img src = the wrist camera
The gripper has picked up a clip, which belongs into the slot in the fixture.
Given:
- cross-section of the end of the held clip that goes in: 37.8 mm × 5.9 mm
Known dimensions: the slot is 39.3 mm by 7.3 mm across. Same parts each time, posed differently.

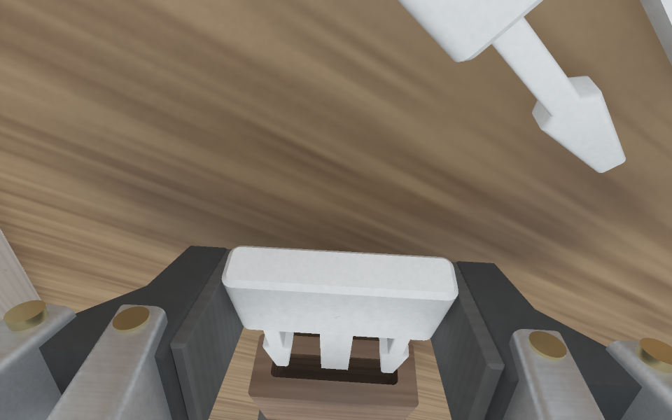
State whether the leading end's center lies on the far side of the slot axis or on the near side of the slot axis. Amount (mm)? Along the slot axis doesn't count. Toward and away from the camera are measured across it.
0.0 mm
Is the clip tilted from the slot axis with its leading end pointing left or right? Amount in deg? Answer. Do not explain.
0.0 degrees
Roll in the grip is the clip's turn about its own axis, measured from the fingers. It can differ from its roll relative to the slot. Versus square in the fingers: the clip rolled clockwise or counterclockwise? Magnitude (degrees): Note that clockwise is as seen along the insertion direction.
0.0 degrees
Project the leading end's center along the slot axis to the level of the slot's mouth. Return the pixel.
(334, 368)
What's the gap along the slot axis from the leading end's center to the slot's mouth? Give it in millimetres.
9.3 mm

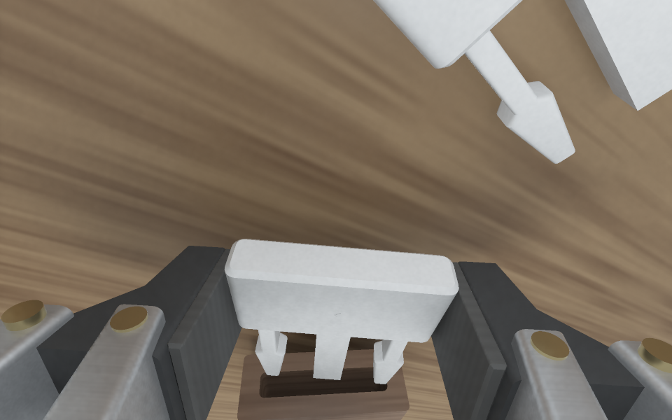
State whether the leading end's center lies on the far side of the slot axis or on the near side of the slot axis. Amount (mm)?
0.4 mm to the near side
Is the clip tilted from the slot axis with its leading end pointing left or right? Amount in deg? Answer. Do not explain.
0.9 degrees left
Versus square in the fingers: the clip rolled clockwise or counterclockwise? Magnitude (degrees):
0.4 degrees counterclockwise
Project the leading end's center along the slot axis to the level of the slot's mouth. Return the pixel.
(325, 383)
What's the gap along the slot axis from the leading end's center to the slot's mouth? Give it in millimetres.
11.8 mm

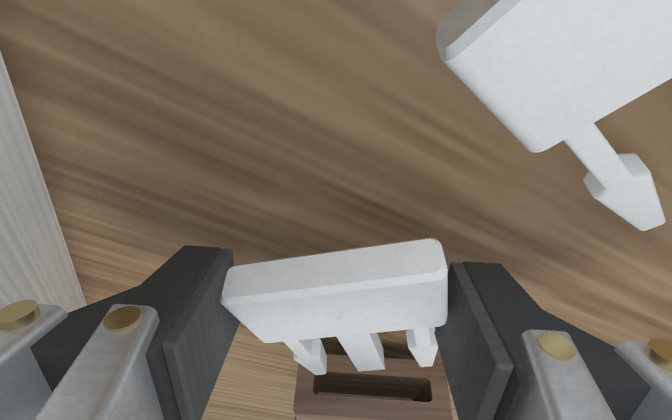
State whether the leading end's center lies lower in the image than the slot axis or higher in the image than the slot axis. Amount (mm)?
1.8 mm higher
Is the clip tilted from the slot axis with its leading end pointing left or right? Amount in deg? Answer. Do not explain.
15.0 degrees right
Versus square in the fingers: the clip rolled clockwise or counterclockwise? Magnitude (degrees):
3.3 degrees counterclockwise
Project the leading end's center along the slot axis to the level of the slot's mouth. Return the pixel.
(364, 380)
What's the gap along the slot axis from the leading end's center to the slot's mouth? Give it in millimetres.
Can't tell exactly from nearly end-on: probably 11 to 25 mm. A look from the side would settle it.

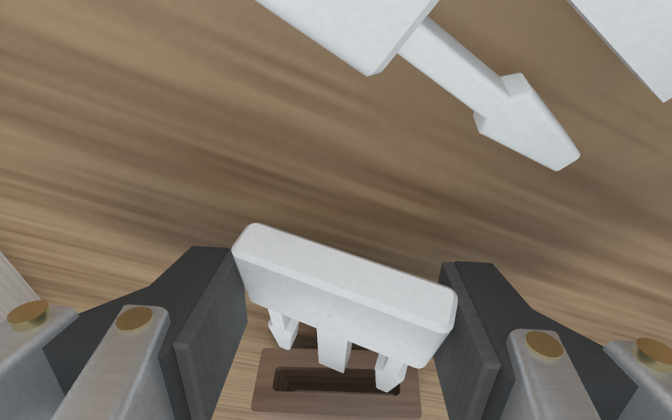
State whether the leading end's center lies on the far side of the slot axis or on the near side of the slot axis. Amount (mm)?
2.5 mm to the far side
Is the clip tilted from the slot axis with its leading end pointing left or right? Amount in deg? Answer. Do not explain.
6.0 degrees left
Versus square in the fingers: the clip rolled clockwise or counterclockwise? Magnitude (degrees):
18.4 degrees clockwise
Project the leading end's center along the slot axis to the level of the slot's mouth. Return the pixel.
(338, 370)
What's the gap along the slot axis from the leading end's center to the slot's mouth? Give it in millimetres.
10.9 mm
